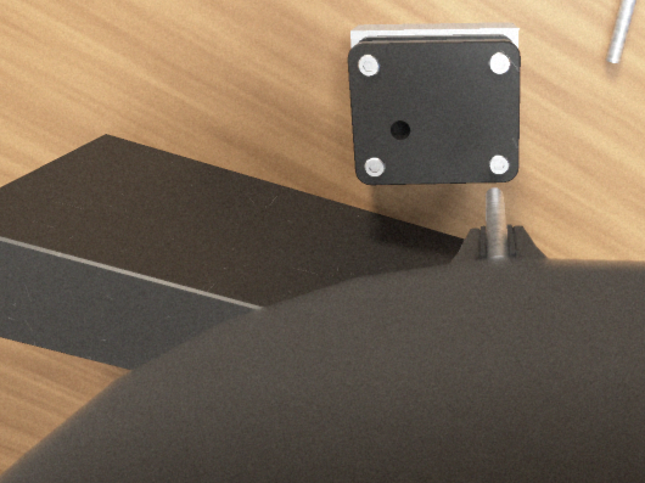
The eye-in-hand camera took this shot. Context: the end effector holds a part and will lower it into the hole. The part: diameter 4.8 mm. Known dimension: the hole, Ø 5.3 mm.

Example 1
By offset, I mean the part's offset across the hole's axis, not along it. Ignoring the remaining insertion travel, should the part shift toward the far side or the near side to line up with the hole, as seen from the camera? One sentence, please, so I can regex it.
It should shift toward the near side.
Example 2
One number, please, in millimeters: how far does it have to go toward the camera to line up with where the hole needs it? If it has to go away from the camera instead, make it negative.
+16 mm
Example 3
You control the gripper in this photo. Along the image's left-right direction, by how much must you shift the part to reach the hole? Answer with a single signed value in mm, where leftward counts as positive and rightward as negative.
+24 mm
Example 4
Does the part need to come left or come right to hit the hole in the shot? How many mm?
Left, 24 mm
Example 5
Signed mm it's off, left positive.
-24 mm
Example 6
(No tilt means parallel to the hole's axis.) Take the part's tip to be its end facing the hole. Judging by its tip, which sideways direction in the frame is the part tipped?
Right
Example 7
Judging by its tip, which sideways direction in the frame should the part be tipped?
Left
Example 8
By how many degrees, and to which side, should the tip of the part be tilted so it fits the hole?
3° to the left
